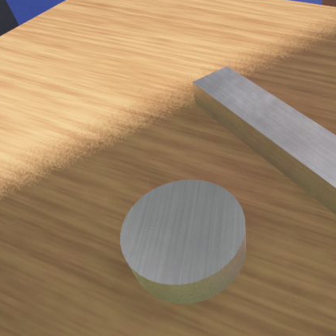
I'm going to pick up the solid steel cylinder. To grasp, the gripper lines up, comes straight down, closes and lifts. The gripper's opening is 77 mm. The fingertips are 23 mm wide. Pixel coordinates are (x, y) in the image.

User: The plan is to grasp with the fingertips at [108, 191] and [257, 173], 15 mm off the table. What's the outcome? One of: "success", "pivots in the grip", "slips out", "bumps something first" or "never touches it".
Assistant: slips out
